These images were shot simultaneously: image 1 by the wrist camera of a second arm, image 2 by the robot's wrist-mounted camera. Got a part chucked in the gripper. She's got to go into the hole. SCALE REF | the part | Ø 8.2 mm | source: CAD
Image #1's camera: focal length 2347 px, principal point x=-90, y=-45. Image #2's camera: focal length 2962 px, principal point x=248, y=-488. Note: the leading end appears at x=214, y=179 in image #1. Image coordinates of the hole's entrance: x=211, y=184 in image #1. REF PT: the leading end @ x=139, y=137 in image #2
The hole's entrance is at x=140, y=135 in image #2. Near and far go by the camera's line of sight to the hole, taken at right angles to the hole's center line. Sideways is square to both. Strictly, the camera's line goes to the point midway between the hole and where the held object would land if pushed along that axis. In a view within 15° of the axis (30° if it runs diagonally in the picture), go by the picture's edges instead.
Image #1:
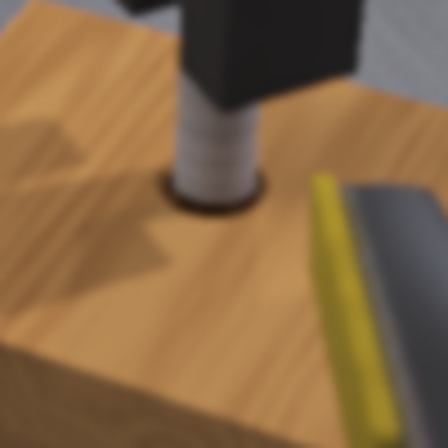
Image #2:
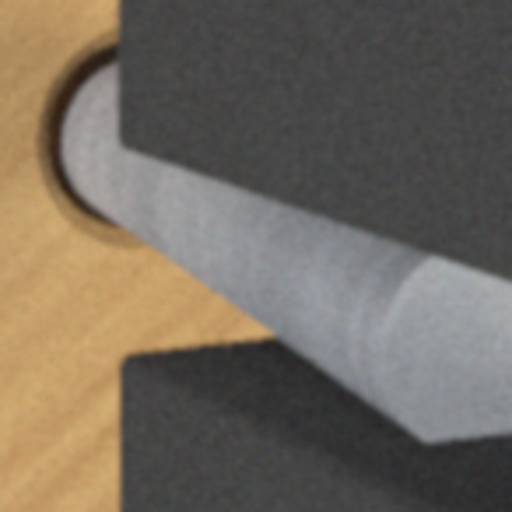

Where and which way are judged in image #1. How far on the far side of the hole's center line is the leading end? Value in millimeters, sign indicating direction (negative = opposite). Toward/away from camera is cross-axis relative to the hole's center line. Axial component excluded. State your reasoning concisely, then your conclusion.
Image #1: leading end at x=214, y=179, hole at x=211, y=184
Image #2: leading end at x=139, y=137, hole at x=140, y=135
Let g be the gap along the axis, d the offset away from image #1's camera, and s the offset to the right in image #1
s ≈ 0.3 mm
In image #1 it looks 0.5 mm out along the axis: 0.79 g + 0.61 d = 0.5
In image #2 it looks 0.1 mm across the axis (down is positive): 0.98 d - 0.17 s = 0.1
Solving: g = 0.5 mm, d = 0.2 mm
So: 0.2

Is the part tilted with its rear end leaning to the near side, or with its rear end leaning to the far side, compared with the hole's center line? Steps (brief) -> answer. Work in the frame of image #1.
Leading end at x=214, y=179
10 mm back along its center line: x=218, y=94
If it were straight, that would be at x=217, y=99
The difference has a component of 5.5 px to the far side
At about 5.91 px/mm, that's 5.5 / 5.91 = 0.9 mm
Its rear end leans asin(0.9 / 10) = 5° that way, so its leading end points to the near side
So: far side
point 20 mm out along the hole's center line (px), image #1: x=218, y=20
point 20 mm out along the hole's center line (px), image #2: x=318, y=196
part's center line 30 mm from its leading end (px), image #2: x=391, y=294
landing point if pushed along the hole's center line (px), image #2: x=135, y=136
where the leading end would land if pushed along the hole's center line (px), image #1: x=214, y=183
